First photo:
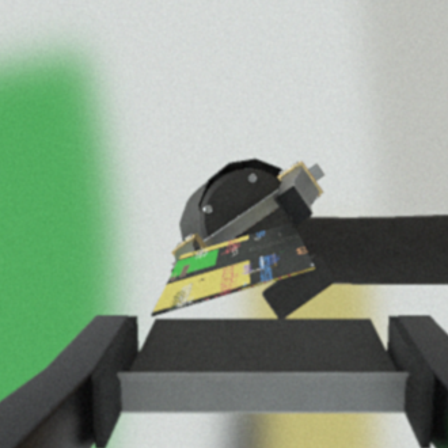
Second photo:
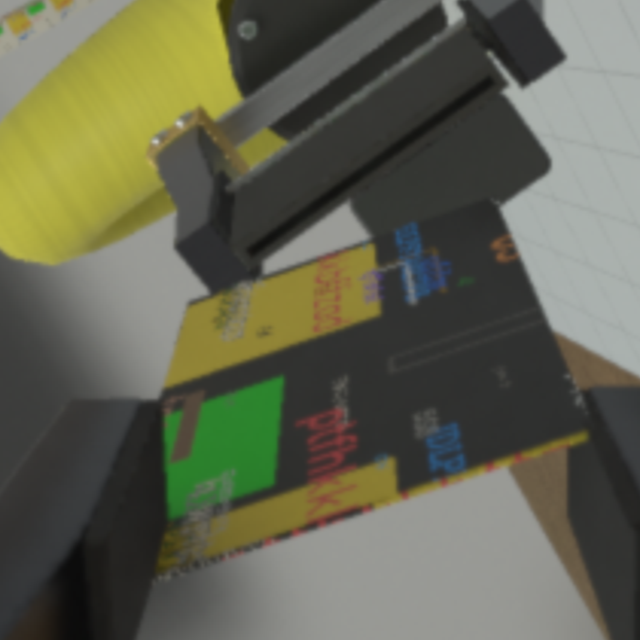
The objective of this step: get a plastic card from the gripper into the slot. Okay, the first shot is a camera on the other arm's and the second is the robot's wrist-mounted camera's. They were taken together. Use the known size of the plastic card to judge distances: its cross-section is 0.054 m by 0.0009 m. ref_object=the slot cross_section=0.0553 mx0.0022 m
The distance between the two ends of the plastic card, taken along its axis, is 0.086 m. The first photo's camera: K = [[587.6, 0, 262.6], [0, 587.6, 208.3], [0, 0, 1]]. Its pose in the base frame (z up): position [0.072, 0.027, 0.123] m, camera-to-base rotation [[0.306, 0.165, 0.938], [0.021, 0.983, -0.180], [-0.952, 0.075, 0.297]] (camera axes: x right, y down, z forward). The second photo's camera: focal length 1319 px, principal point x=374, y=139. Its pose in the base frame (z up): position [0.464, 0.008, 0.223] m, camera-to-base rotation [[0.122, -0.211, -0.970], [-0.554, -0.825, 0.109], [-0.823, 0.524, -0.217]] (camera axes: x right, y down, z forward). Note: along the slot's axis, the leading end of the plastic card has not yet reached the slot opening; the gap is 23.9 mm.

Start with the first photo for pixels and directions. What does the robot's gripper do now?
Swing the plastic card's back end 2° nearer to the camera, pivoting on its tip. Turn it 16° anticlockwise, as seen from its back end. Move the plastic card 10 mm to the right and 2 mm further from the camera. Then guide it straight in.
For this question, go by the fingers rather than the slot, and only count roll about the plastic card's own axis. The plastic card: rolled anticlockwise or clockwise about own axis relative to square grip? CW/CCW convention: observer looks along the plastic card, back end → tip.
anticlockwise
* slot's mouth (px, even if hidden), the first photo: x=263, y=327
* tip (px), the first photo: x=232, y=292
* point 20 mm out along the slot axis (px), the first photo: x=263, y=303
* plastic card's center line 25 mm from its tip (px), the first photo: x=234, y=272
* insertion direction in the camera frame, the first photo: [0.00, 0.18, -0.98]
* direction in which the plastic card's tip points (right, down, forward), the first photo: [0.03, 0.14, -0.99]
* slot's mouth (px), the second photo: x=369, y=167
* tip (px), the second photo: x=341, y=250
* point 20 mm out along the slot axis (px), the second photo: x=378, y=199
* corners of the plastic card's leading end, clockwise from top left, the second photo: x=196, y=298, x=486, y=198, x=488, y=203, x=198, y=302
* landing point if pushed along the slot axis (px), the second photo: x=334, y=207
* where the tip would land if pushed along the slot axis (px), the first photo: x=228, y=319
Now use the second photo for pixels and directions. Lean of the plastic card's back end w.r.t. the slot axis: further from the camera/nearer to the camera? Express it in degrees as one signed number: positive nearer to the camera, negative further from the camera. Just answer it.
1
